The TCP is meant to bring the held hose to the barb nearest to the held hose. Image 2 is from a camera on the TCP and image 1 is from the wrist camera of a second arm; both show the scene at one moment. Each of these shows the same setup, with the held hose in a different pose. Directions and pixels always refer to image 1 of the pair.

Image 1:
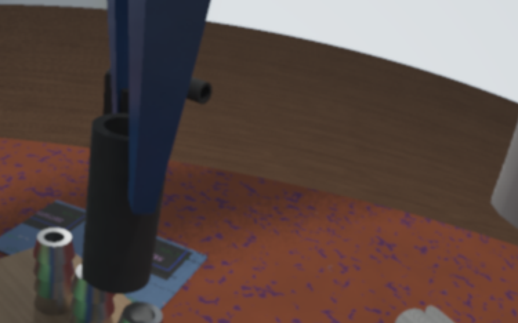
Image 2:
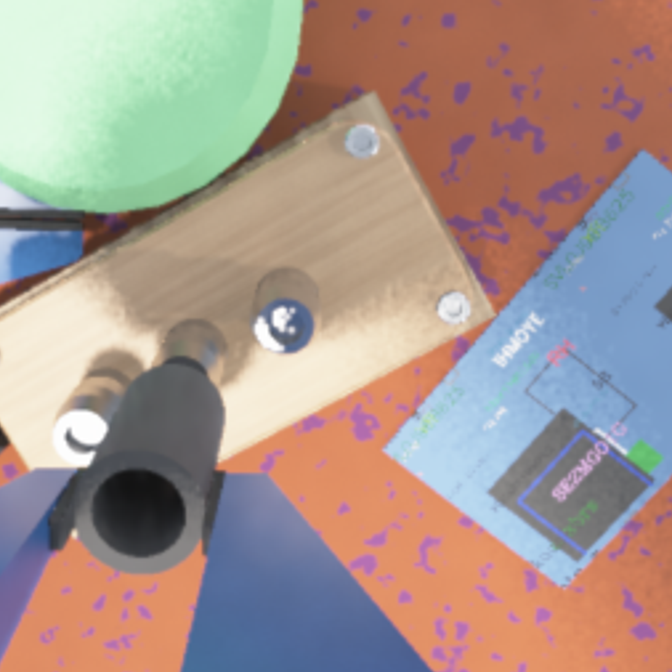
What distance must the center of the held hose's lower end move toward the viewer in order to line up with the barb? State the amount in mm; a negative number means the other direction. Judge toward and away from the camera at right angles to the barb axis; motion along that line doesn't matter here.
-1

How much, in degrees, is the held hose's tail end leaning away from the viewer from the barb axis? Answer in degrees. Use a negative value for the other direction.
0

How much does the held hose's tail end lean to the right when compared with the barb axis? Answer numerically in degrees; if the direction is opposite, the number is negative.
2

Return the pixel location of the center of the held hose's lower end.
[115, 273]

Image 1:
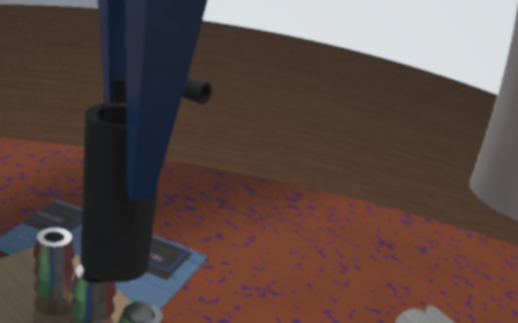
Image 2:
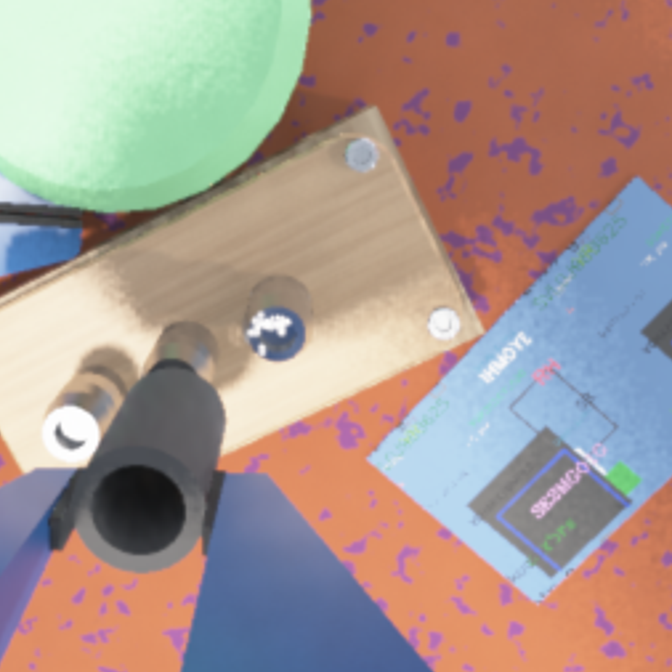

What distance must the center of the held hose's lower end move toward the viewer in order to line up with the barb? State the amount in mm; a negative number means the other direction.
2

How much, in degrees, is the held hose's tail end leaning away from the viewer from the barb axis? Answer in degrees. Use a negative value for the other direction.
0

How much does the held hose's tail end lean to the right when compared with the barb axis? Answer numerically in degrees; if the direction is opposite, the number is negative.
0

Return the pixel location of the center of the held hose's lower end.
[114, 262]

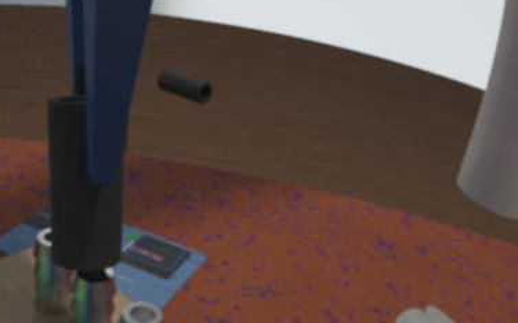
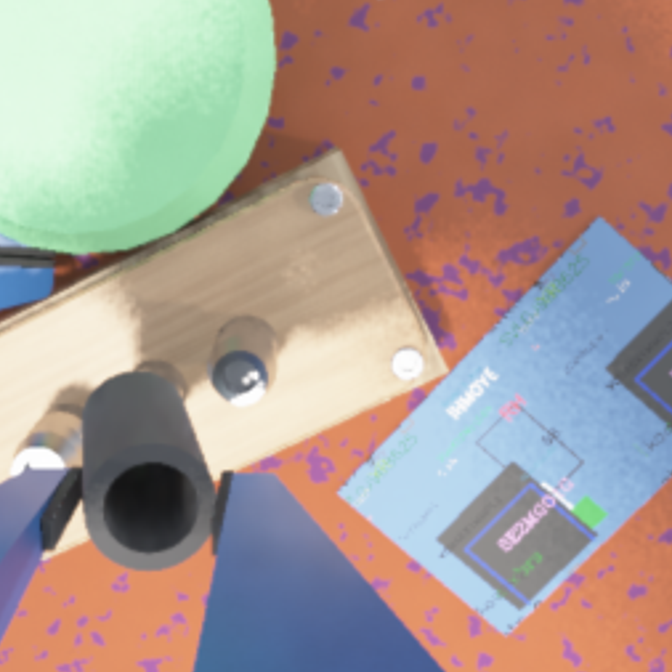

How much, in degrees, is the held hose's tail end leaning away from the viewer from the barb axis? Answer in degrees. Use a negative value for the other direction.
12

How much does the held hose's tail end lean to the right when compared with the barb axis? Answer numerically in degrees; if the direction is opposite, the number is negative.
-2

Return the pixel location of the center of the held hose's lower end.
[86, 257]

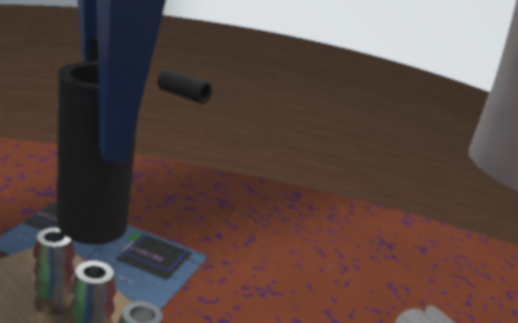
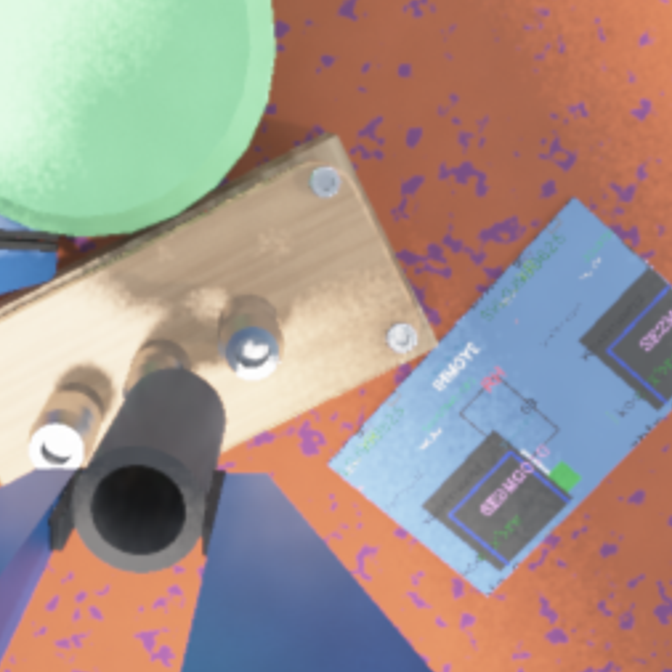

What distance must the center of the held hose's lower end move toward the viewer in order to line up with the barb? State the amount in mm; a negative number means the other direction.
4

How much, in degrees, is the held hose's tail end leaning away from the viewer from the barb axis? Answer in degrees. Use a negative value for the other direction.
-4

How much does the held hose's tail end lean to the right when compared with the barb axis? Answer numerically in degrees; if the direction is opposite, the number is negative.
1

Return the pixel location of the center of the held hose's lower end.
[91, 224]
